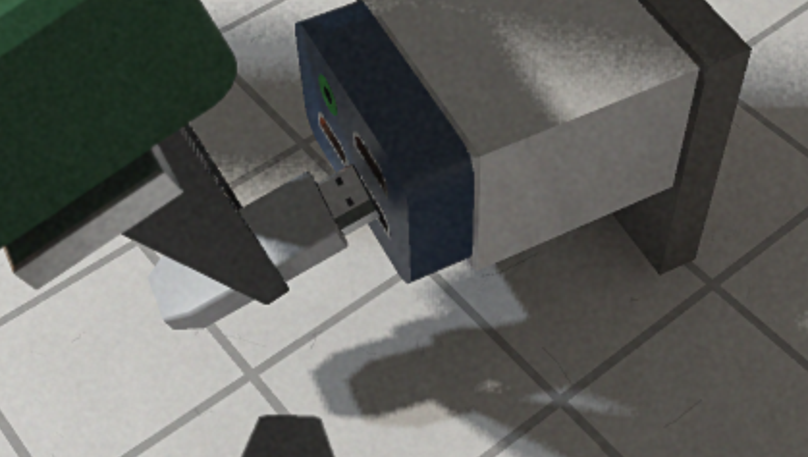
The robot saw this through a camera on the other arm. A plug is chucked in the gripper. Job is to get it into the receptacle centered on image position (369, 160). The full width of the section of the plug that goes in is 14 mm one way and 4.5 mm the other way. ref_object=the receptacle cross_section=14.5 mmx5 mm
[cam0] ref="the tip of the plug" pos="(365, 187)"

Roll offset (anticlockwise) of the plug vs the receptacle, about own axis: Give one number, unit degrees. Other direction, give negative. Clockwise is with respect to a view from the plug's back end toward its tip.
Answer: 0

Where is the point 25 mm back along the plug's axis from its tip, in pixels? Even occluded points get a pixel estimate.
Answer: (263, 244)

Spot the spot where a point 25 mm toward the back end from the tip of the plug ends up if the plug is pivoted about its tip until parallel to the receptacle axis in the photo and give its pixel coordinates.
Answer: (257, 230)

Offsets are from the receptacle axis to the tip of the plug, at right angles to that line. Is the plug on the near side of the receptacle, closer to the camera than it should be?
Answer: No

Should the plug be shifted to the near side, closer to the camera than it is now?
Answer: Yes

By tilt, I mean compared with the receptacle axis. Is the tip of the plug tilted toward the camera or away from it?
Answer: toward

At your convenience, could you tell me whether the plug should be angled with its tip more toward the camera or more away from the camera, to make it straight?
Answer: Away

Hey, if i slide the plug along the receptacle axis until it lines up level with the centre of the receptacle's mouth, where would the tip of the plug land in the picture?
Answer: (371, 184)

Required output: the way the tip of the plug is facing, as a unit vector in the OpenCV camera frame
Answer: [0.87, -0.49, 0.00]

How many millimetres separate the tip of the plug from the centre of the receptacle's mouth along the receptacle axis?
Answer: 2 mm
